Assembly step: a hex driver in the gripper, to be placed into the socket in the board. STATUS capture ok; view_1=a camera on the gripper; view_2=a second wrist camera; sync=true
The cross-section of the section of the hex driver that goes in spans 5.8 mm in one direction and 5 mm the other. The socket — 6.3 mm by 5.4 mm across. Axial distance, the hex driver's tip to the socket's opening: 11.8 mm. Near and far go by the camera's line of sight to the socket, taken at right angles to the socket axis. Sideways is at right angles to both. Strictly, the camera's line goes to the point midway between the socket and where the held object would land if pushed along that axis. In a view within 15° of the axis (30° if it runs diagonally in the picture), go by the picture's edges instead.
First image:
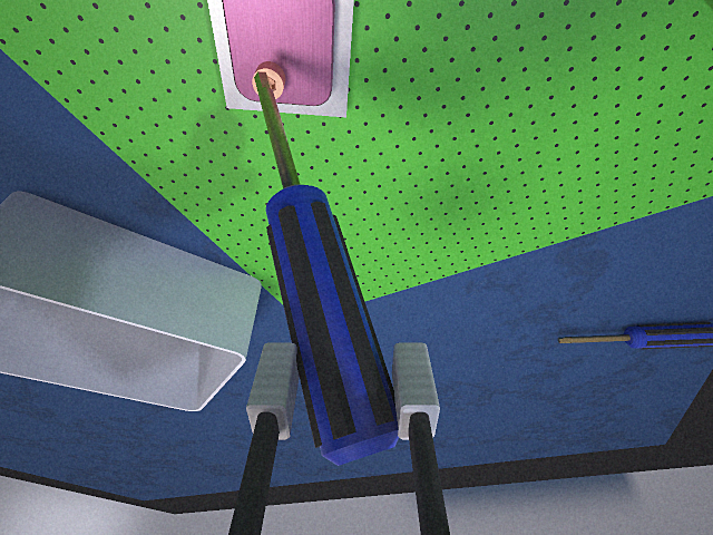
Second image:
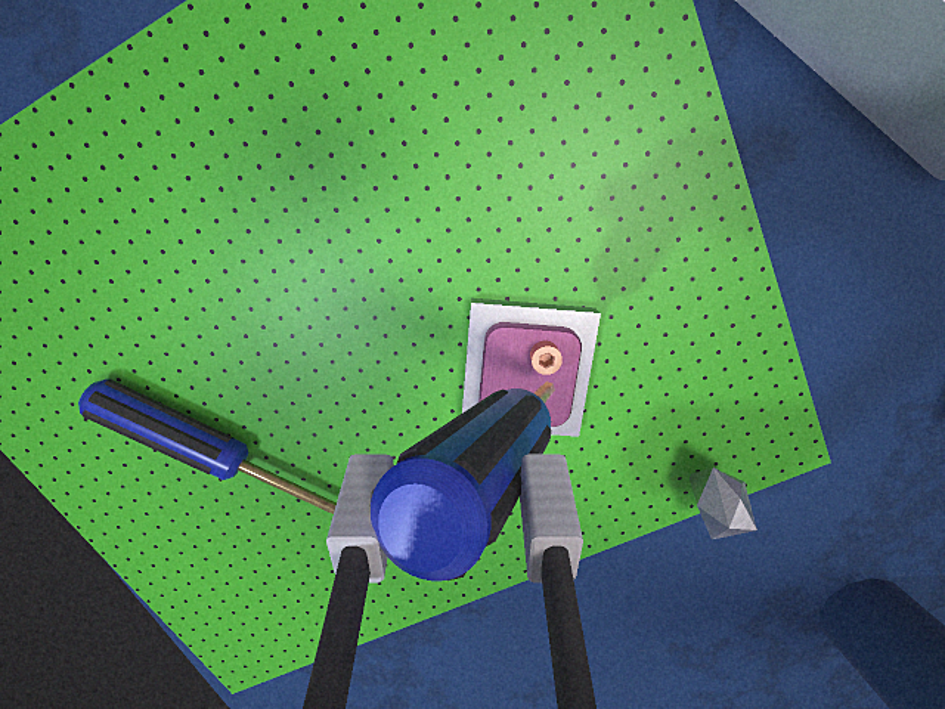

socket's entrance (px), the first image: [267, 84]
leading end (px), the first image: [261, 77]
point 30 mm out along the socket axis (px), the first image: [255, 118]
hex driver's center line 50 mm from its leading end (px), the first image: [287, 172]
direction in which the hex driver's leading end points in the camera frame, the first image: [-0.29, -0.85, 0.44]
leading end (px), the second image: [548, 387]
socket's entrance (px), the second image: [547, 360]
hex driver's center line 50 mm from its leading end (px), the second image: [526, 411]
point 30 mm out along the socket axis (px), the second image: [558, 388]
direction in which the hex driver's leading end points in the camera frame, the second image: [0.29, -0.09, 0.95]
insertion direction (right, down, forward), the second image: [0.00, -0.34, 0.94]
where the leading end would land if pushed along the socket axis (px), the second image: [544, 377]
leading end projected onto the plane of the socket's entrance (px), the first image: [266, 65]
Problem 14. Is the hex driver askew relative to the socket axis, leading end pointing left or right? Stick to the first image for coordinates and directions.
left
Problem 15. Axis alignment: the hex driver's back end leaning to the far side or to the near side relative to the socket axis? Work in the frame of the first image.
far side
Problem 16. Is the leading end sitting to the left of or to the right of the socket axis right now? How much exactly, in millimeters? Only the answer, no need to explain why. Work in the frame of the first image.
left, 3.3 mm
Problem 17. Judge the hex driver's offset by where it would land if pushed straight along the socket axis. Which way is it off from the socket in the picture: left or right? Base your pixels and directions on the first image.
Left
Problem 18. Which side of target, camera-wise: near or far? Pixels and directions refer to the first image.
Near.
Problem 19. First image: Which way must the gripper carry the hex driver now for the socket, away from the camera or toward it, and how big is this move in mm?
Away from the camera, 6.9 mm.
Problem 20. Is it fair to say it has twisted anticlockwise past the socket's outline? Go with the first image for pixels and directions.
Yes
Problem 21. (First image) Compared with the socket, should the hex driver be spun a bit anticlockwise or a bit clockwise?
clockwise
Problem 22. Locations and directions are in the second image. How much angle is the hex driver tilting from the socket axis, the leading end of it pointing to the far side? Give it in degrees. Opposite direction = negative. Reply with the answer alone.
20
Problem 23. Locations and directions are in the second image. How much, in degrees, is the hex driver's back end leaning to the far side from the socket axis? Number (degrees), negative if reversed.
-20
